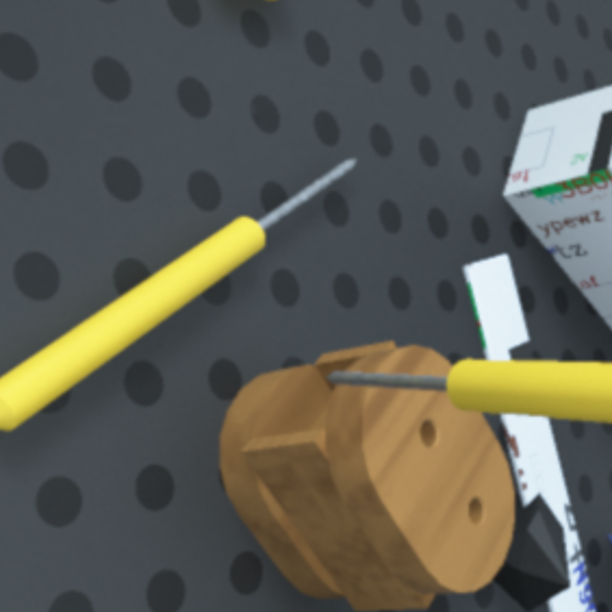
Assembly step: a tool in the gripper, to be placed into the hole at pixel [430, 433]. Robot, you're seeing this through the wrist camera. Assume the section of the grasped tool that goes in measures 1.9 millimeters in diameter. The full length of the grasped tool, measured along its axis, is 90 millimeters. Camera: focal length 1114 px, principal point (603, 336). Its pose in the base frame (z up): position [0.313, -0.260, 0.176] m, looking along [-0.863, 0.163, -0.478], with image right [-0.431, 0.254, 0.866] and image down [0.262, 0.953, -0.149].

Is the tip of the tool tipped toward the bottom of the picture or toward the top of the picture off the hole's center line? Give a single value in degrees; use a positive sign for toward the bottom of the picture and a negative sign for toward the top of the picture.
-7
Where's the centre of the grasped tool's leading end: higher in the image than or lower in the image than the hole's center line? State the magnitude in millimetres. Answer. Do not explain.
Higher, 10.8 mm
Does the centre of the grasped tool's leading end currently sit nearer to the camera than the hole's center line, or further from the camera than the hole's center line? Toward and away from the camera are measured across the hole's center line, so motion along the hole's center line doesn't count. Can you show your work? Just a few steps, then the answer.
Tip at (326, 377), hole at (430, 433)
Gap along the axis ≈ 0.2 mm
Pushed straight in, it lands at (325, 377)
Its miss has a component of 95.0 px nearer to the camera
Scale that way ≈ 4.33 px/mm
Offset = 95.0 / 4.33 = 21.9 mm
Final answer: Nearer
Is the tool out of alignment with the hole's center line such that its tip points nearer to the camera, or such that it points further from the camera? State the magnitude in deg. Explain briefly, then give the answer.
If it were straight, the tool would be seen about 47° from end-on
It's seen about 29° from end-on
Its tail end leans 47 - 29 = 18° nearer to the camera, so its tip points further from the camera
Final answer: Further, 18°
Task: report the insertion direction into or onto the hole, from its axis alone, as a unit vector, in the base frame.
[0.00, 0.00, -1.00]
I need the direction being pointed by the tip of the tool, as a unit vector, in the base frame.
[-0.33, -0.06, -0.94]
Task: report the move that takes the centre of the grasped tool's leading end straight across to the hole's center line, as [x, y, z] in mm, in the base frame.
[-19.0, 15.4, 0.0]
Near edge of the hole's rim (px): (421, 435)
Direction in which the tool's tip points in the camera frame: [-0.68, 0.00, 0.73]
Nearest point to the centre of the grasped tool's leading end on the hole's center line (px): (430, 433)
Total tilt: 20°
